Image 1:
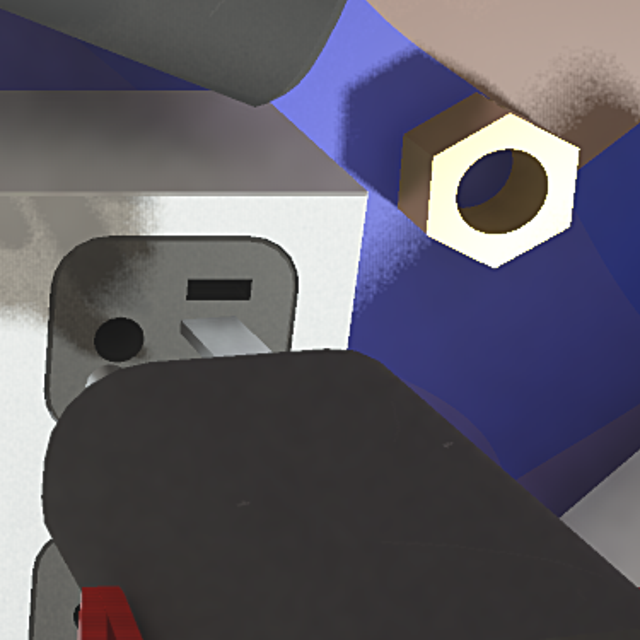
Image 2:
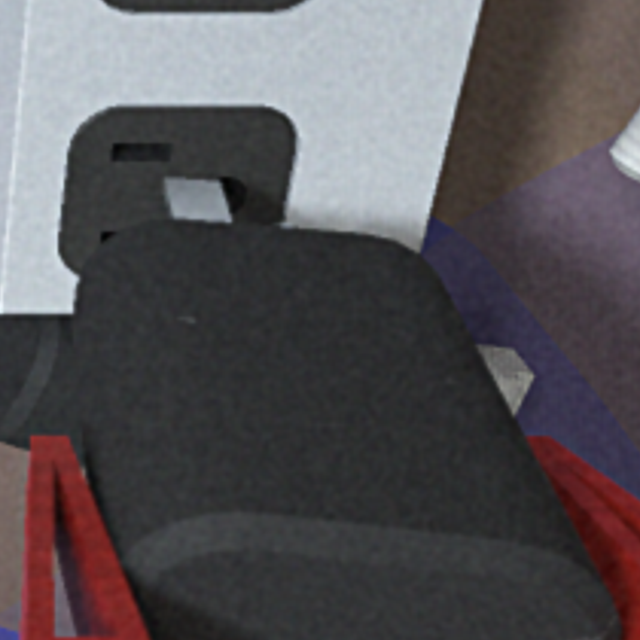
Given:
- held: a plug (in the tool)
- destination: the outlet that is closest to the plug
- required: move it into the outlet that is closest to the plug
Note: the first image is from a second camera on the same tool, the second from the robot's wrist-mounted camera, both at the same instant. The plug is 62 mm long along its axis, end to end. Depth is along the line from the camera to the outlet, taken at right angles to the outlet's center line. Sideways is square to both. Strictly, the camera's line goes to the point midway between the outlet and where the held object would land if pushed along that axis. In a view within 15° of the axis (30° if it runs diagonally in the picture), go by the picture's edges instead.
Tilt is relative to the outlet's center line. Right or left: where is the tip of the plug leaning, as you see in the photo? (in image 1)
left
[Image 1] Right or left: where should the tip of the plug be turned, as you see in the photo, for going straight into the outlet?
right
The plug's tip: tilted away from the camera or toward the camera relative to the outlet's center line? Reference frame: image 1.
Toward
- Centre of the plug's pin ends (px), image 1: (156, 377)
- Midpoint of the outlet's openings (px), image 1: (169, 340)
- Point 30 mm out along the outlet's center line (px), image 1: (247, 478)
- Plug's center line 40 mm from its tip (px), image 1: (342, 604)
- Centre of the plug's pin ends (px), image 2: (227, 233)
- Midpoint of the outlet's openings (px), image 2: (176, 196)
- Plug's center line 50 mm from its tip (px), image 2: (321, 547)
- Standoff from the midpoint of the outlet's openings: 9 mm
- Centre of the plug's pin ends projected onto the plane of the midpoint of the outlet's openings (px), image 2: (205, 194)
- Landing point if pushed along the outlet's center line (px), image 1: (138, 342)
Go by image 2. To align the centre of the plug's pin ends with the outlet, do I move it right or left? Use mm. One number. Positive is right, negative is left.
-3
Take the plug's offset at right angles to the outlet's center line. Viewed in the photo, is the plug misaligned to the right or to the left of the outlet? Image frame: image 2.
Right
